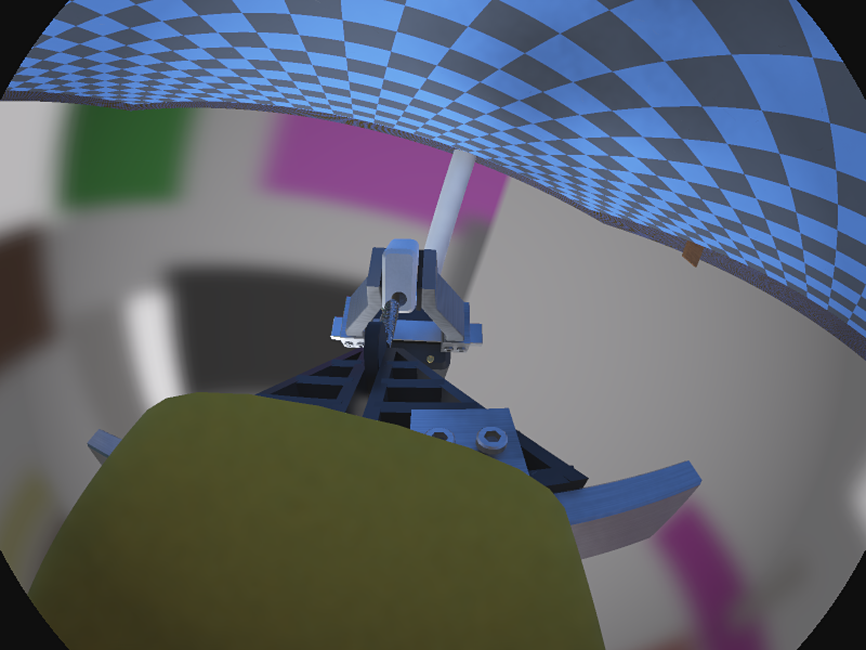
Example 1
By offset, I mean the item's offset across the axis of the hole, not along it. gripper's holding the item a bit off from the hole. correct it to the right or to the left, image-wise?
to the right

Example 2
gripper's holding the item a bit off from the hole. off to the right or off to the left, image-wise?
to the left

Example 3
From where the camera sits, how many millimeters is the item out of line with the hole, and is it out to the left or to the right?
1.8 mm, to the left
